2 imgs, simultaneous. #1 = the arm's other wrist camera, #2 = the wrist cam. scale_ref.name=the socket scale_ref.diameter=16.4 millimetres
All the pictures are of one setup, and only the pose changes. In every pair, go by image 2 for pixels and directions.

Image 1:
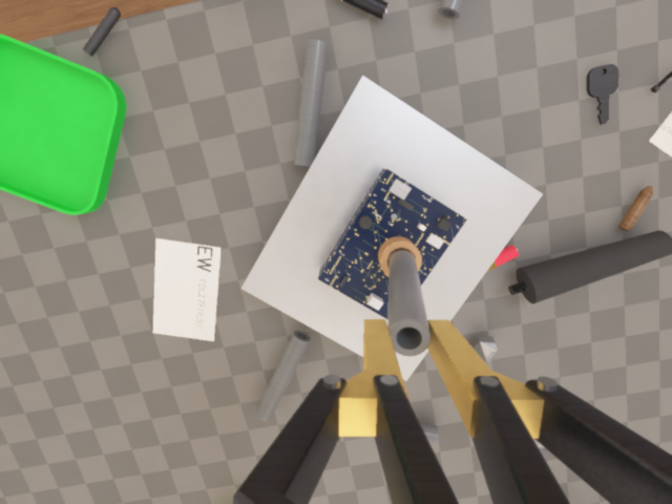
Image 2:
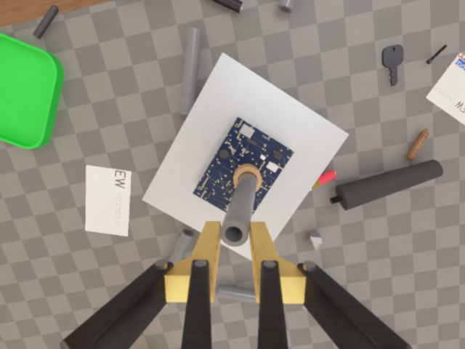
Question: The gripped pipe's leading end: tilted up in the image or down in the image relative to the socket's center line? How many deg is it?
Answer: Up, 4 deg
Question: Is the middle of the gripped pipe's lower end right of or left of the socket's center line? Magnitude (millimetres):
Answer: 0 mm
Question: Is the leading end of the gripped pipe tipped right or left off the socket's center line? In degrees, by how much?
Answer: Right, 8 deg
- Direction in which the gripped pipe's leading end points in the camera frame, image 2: [0.15, -0.29, 0.95]

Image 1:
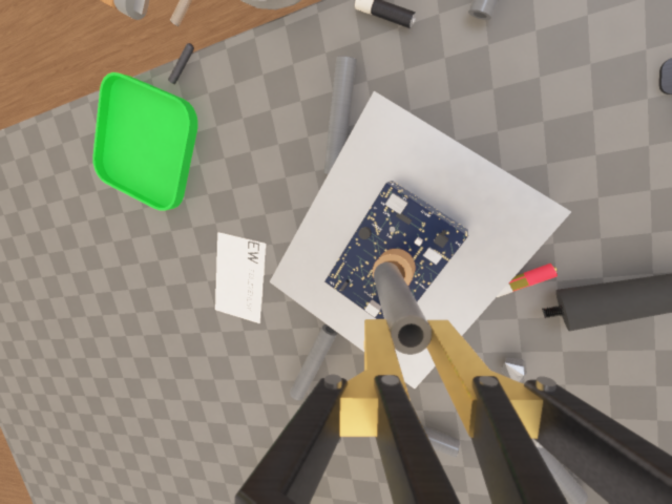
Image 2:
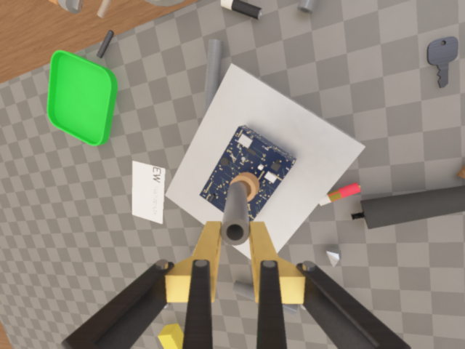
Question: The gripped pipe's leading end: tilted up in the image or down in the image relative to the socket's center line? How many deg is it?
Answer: Down, 4 deg
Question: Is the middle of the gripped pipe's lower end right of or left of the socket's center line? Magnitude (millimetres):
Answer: Left, 2 mm
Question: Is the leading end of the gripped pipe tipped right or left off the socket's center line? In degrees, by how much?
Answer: Left, 17 deg
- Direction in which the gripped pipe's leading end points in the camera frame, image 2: [0.03, -0.20, 0.98]

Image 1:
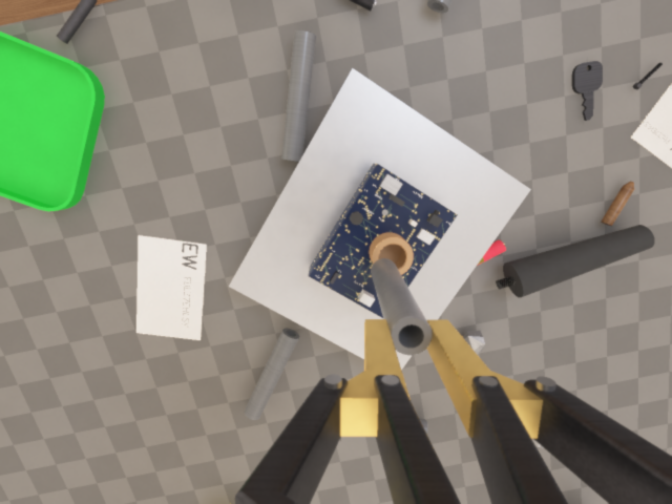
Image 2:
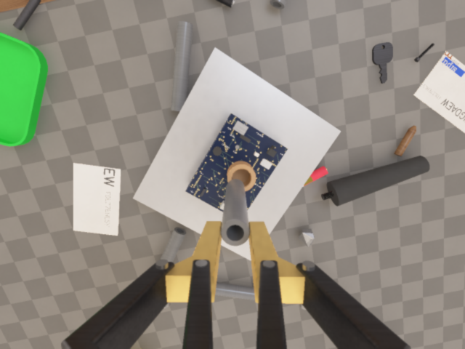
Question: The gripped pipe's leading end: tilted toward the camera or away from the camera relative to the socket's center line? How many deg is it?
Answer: Away, 1 deg
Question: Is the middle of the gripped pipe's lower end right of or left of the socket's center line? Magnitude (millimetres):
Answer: Left, 7 mm
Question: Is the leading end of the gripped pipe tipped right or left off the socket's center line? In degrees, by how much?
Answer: Right, 2 deg
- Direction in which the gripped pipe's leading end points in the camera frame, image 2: [0.01, -0.23, 0.97]

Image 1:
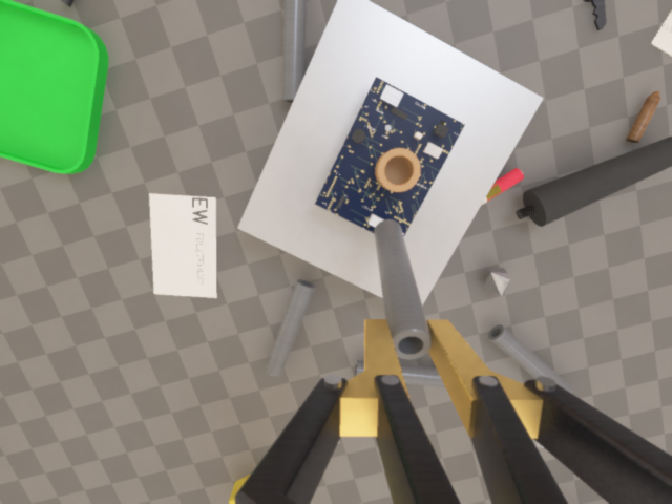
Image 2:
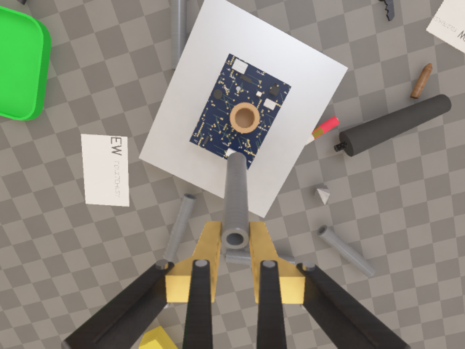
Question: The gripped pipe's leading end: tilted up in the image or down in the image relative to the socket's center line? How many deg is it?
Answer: Up, 20 deg
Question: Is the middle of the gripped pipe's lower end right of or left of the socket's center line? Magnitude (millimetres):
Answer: Left, 7 mm
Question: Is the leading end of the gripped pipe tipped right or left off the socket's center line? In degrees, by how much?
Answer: Right, 1 deg
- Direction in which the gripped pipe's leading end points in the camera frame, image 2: [0.02, -0.53, 0.85]

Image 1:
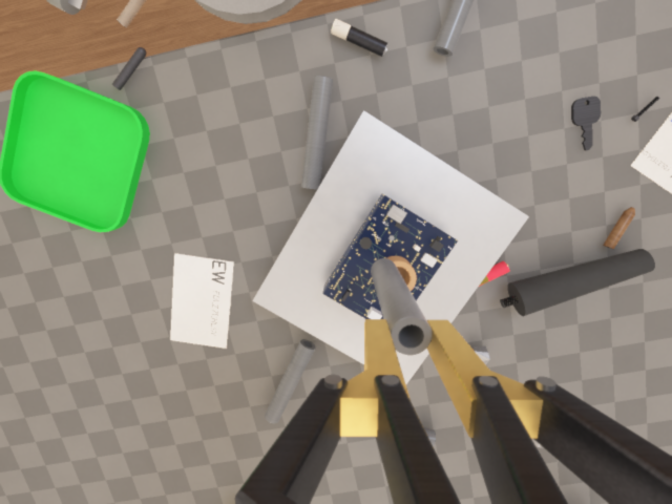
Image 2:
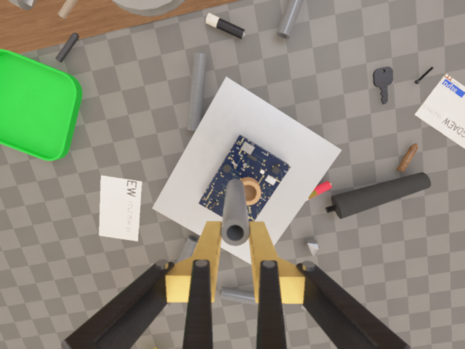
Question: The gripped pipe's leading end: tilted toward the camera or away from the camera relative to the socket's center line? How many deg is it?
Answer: Toward, 1 deg
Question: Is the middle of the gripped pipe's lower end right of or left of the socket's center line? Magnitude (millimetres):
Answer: Left, 11 mm
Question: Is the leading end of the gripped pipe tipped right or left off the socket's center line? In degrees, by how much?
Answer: Left, 1 deg
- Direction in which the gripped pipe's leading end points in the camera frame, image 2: [0.01, -0.23, 0.97]

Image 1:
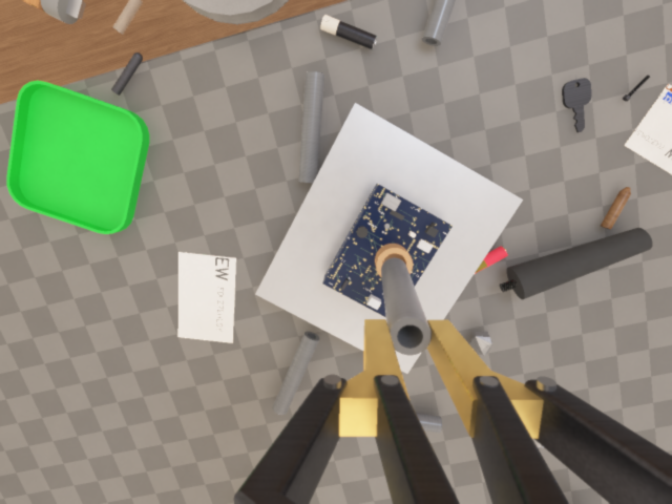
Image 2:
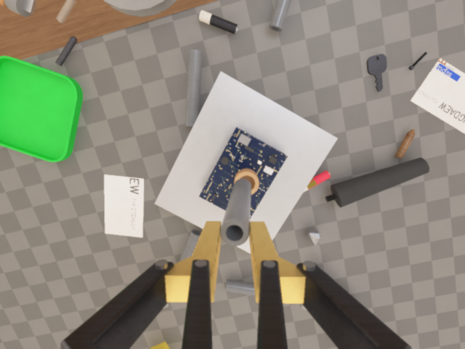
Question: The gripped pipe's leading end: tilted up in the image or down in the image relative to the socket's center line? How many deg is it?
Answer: Up, 1 deg
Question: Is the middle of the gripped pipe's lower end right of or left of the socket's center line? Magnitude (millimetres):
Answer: Left, 4 mm
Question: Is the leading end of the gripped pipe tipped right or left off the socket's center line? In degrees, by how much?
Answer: Right, 3 deg
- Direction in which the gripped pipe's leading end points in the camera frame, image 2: [0.09, -0.23, 0.97]
